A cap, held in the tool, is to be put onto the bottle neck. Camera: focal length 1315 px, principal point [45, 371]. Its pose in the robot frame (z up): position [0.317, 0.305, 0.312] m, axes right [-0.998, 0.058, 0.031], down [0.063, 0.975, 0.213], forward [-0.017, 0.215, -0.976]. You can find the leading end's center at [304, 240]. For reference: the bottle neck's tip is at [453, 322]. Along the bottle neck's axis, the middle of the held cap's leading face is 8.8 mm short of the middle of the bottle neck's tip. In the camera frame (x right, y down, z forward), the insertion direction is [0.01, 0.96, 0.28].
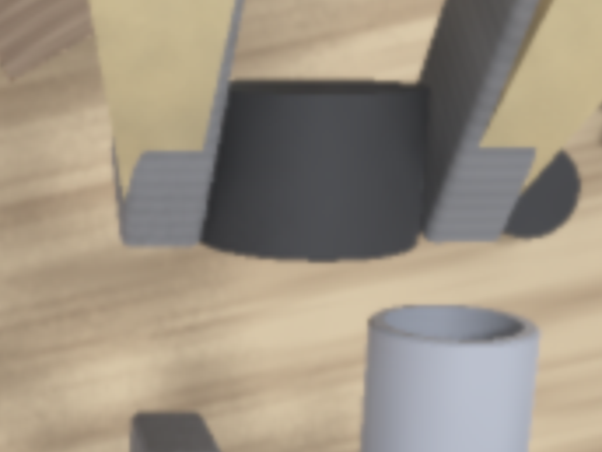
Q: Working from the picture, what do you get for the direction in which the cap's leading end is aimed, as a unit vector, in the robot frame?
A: [0.05, 1.00, -0.07]
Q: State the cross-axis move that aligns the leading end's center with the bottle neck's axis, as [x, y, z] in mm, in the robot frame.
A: [-15.9, 0.8, -0.1]
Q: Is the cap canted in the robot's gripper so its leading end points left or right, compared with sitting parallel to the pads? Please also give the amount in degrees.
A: 0°
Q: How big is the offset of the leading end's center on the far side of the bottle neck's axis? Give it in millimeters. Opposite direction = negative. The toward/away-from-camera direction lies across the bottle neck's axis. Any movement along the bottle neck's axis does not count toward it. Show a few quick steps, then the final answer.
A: Leading end at [304, 240], bottle neck at [453, 322]
Gap along the axis ≈ 8.8 mm
Pushed straight on, it lands at [300, 324]
Its miss has a component of 10.7 px toward the camera
Scale that way ≈ 2.33 px/mm
Offset = 10.7 / 2.33 = 4.6 mm
Answer: -4.6
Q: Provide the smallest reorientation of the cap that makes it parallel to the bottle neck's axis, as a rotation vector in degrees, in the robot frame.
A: [0, 0, 0]
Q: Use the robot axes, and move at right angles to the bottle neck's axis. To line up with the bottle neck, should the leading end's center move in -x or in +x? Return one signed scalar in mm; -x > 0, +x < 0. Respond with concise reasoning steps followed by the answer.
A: Move right ≈ 15.2 mm, along [-0.96, 0.07, 0.28]
Move away from the camera ≈ 4.6 mm, along [-0.28, -0.05, -0.96]
x: 15.2 × -0.96 + 4.6 × -0.28 = -15.9 mm
Answer: 15.9
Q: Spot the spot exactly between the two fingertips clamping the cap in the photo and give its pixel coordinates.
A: [300, 192]
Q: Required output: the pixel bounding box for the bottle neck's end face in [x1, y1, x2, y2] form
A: [368, 303, 540, 343]
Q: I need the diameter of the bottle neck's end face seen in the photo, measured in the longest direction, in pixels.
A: 173 px
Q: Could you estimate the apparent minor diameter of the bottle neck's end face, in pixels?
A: 39 px
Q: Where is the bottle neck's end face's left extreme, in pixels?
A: [368, 317]
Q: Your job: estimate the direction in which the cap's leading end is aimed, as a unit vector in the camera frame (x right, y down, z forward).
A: [0.01, 0.96, 0.28]
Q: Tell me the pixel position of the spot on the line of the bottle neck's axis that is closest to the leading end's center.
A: [460, 238]
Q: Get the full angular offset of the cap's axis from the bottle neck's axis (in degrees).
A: 0°
